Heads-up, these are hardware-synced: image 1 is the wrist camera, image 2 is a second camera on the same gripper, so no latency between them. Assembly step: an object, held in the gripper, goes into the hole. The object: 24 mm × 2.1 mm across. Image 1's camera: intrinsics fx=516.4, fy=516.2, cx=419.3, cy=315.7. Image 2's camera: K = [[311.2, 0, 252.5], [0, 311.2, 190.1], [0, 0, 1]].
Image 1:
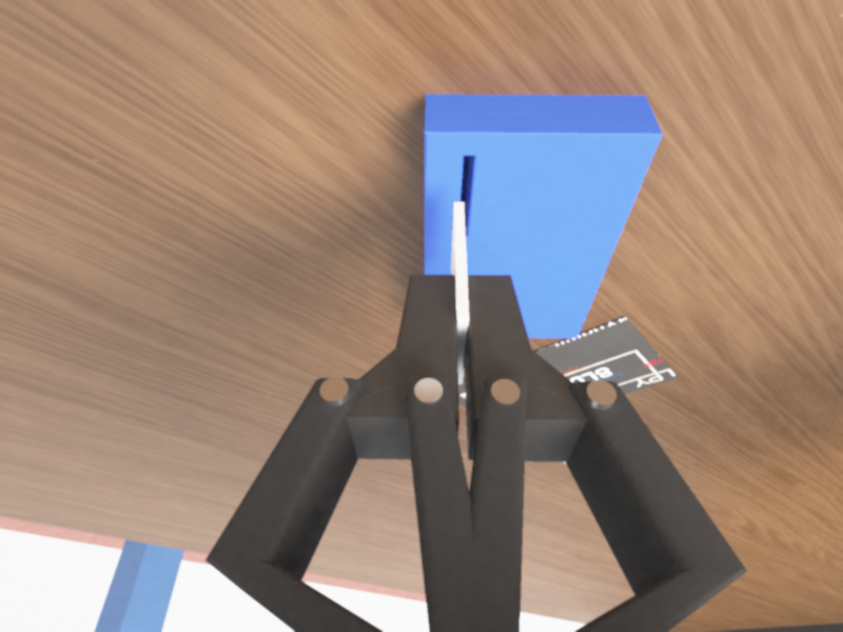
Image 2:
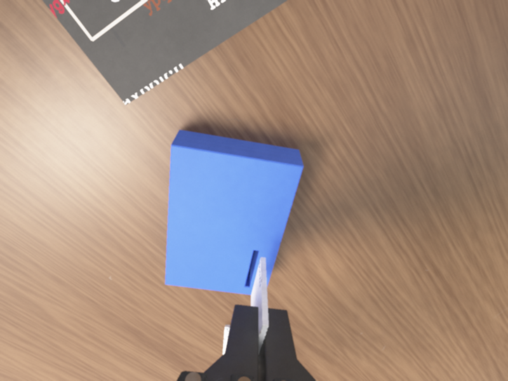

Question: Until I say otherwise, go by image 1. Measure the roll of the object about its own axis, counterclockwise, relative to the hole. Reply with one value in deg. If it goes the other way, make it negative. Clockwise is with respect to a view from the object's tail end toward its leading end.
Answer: 0
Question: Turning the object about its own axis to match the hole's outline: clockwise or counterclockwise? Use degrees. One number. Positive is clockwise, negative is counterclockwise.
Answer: 0
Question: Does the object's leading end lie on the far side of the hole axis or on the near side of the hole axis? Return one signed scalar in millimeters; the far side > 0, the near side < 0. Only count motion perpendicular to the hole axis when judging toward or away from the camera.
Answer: +5
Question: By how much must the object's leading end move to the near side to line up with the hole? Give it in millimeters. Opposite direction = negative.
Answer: +5
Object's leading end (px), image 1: (456, 240)
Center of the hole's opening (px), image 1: (465, 199)
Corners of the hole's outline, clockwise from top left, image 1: (463, 156), (474, 156), (467, 236), (457, 236)
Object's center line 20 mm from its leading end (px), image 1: (458, 307)
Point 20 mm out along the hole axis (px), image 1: (468, 261)
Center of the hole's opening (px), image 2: (251, 269)
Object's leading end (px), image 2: (258, 276)
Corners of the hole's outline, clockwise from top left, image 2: (253, 250), (259, 251), (249, 287), (244, 286)
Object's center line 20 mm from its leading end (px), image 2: (258, 316)
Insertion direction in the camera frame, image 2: [0.00, -0.53, 0.85]
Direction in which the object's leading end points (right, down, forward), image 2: [0.00, -0.53, 0.85]
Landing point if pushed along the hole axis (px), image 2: (257, 262)
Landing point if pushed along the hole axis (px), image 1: (456, 216)
